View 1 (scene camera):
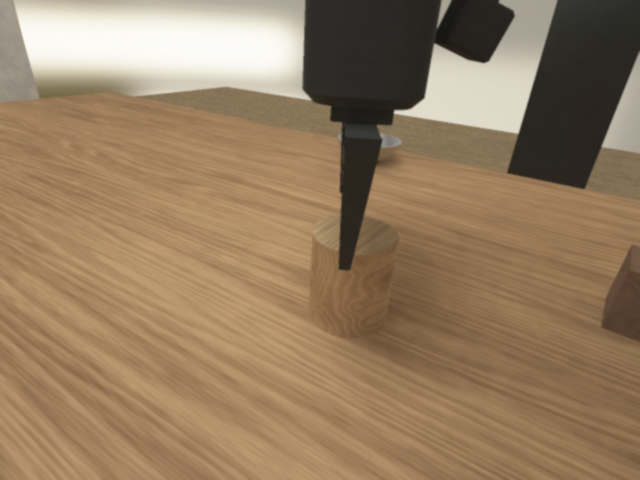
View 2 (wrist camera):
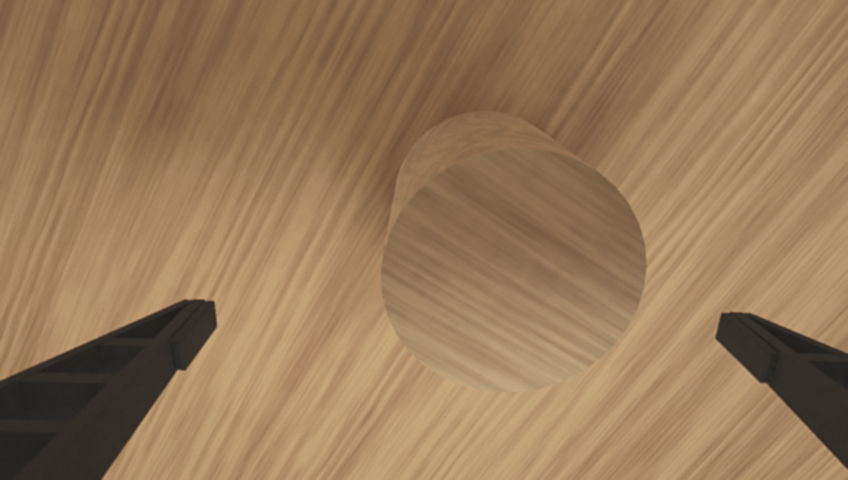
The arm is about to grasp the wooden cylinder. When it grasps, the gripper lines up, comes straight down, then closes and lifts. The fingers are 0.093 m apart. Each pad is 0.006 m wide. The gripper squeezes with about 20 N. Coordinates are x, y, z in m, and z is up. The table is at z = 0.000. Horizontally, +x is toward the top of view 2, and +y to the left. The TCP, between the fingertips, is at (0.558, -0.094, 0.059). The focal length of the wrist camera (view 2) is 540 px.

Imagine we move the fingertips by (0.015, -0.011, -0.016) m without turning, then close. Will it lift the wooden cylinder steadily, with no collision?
Yes

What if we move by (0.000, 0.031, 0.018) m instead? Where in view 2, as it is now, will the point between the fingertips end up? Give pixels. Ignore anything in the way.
(279, 375)
